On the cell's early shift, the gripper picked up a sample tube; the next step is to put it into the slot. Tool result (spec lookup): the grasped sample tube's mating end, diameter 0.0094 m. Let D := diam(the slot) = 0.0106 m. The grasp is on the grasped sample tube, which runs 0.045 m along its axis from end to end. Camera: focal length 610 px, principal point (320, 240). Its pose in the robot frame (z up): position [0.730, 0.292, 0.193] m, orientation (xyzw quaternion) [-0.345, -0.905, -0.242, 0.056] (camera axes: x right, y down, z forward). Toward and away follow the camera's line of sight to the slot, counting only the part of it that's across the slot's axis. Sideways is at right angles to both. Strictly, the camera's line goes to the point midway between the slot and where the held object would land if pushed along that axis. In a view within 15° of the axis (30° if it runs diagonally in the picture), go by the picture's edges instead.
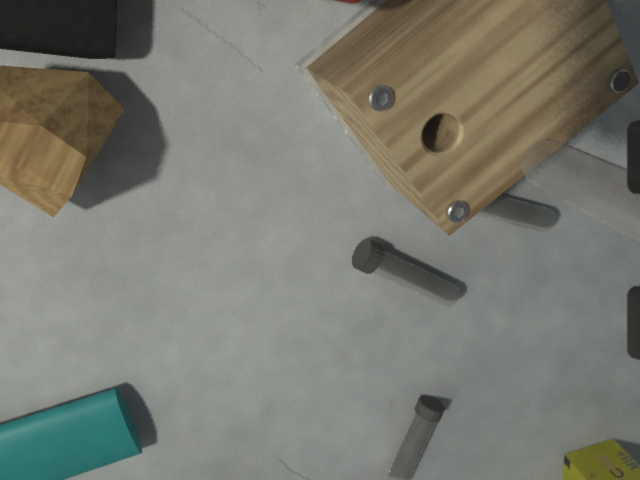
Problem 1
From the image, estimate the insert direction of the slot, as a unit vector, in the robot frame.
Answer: [0.00, 0.00, -1.00]
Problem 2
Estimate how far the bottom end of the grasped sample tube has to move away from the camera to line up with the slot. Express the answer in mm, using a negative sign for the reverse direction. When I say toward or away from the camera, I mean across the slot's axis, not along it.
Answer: 3.8
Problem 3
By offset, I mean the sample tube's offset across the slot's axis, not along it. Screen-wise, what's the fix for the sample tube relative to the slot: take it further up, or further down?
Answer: Take it further down on the screen.
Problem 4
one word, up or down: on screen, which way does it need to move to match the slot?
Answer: down
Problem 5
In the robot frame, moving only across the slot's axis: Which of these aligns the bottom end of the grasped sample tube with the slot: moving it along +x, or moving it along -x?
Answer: +x
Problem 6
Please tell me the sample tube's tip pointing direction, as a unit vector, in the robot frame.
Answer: [0.01, -0.01, -1.00]
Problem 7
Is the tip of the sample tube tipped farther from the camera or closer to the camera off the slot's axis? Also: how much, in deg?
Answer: Closer, 1°
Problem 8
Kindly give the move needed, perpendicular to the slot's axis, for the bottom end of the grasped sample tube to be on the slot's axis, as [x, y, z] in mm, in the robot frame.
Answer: [2.8, 5.4, 0.0]
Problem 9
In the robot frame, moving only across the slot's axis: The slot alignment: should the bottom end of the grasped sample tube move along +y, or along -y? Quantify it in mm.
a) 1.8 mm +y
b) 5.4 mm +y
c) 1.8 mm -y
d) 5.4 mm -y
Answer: b
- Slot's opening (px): (442, 134)
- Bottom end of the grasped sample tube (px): (541, 160)
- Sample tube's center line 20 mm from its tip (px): (614, 195)
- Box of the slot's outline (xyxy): [423, 114, 460, 153]
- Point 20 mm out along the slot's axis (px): (480, 155)
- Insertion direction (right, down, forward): [-0.27, -0.40, 0.88]
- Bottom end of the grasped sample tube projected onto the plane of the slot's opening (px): (440, 111)
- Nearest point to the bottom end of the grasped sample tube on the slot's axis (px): (541, 189)
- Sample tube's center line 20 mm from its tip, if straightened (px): (612, 195)
